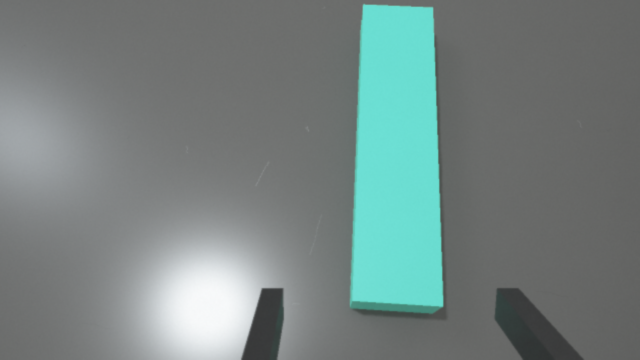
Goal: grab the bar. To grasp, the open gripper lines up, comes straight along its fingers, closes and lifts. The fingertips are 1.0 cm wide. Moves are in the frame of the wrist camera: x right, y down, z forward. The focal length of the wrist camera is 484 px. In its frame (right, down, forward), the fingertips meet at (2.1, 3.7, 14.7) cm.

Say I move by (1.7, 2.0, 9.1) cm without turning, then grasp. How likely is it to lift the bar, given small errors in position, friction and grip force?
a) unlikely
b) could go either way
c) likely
b

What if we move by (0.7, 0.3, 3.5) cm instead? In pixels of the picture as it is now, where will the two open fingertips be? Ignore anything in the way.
(310, 287) and (480, 287)

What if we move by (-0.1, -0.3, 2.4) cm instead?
(287, 277) and (468, 277)

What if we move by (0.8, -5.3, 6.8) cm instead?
(314, 144) and (458, 144)

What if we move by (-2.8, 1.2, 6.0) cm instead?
(230, 295) and (379, 295)

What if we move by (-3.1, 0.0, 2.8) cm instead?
(202, 282) and (379, 282)

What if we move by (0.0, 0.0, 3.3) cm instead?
(291, 279) and (462, 279)

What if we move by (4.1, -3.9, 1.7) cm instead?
(407, 175) and (596, 175)
